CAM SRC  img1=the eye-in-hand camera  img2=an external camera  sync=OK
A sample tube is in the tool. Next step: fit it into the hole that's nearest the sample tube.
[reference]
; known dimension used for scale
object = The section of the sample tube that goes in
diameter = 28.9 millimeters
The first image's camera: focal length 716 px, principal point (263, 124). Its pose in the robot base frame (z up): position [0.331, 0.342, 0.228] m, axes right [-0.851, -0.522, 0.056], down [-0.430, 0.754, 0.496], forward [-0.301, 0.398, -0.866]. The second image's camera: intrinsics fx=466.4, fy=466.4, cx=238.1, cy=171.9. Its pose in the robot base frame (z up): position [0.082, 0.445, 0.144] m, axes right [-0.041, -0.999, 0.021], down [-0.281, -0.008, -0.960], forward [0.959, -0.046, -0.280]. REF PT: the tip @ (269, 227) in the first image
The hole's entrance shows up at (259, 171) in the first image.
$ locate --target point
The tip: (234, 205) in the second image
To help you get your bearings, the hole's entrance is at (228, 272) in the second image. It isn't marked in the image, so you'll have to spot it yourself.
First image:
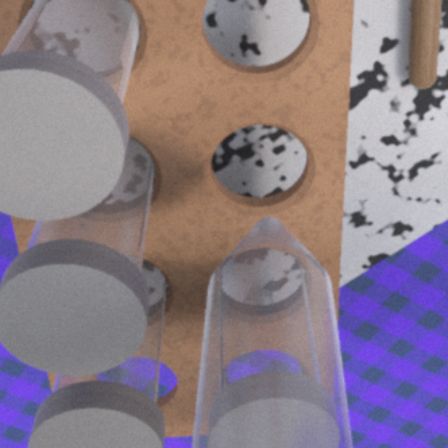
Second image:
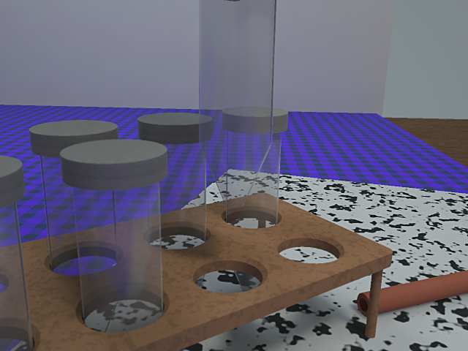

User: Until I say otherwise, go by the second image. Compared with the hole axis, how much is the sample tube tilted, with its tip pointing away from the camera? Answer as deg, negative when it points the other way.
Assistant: -4

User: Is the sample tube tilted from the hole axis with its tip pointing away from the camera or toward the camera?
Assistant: Toward

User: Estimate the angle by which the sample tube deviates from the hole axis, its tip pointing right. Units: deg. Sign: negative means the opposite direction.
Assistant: 0

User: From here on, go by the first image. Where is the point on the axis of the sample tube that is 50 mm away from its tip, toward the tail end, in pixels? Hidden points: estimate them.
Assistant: (271, 374)

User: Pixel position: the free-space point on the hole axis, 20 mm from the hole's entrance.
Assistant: (263, 210)

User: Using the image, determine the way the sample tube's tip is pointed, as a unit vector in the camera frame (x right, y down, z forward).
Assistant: [0.00, -0.47, 0.89]

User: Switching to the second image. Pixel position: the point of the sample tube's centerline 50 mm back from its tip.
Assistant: (236, 81)

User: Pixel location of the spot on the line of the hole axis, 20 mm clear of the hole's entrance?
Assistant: (228, 228)

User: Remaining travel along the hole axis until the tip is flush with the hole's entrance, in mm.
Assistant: 30.1 mm

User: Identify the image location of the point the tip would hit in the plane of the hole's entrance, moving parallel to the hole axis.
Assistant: (232, 272)

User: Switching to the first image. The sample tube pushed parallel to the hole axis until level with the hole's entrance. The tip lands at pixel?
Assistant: (263, 165)
